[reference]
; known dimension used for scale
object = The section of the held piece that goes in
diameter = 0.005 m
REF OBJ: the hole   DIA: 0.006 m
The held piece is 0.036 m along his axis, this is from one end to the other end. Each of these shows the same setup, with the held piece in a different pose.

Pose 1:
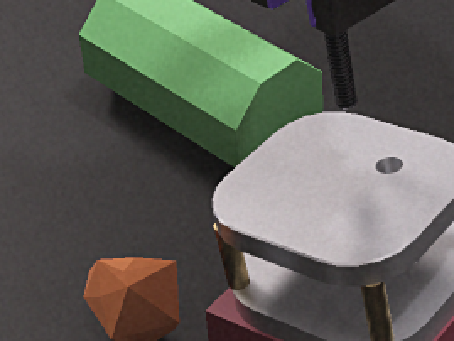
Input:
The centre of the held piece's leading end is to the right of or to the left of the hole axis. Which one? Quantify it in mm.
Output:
7 mm left
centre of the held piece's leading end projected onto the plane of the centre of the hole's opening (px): (355, 154)

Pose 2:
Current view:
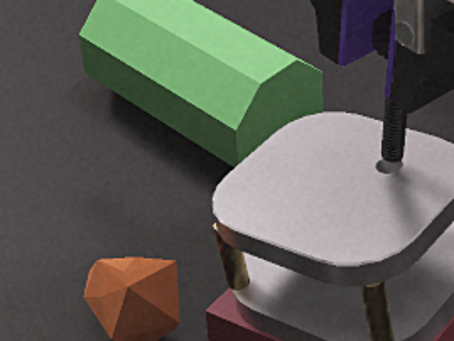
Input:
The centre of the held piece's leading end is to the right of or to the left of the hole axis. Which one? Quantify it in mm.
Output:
1 mm right
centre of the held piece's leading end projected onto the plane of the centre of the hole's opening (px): (393, 166)

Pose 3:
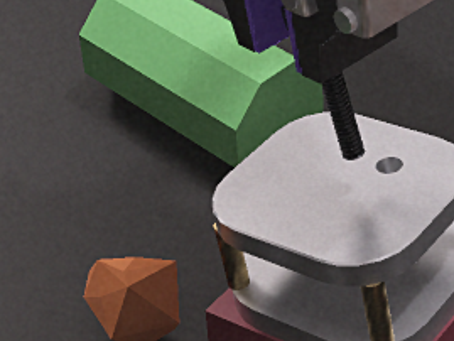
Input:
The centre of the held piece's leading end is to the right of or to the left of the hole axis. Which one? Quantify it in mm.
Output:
7 mm left
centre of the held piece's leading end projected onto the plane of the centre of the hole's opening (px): (360, 189)
